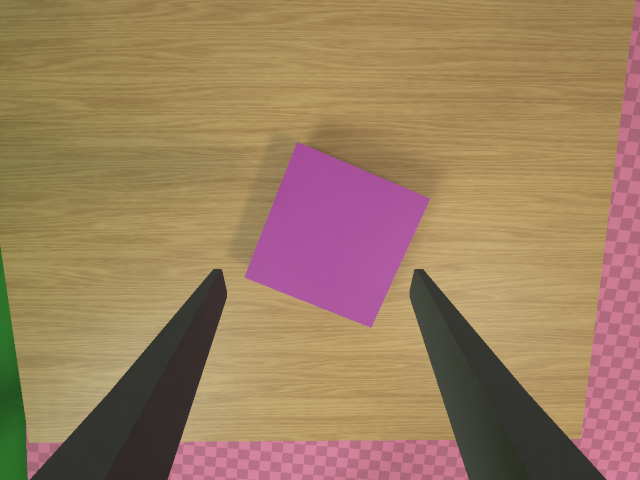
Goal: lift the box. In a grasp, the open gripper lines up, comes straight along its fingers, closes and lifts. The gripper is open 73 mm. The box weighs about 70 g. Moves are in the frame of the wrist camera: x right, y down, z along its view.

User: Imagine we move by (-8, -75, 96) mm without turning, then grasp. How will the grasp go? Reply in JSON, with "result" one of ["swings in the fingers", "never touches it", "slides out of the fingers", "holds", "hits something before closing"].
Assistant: {"result": "hits something before closing"}
